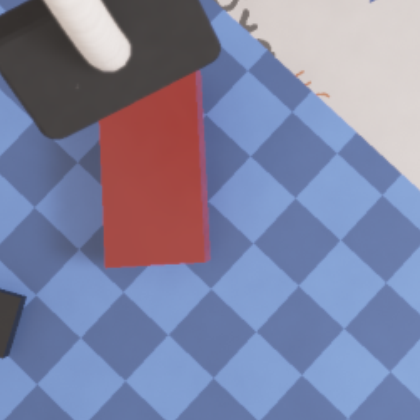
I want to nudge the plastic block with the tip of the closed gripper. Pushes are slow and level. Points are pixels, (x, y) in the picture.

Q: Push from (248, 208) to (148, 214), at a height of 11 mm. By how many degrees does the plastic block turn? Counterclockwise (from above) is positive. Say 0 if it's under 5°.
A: -34
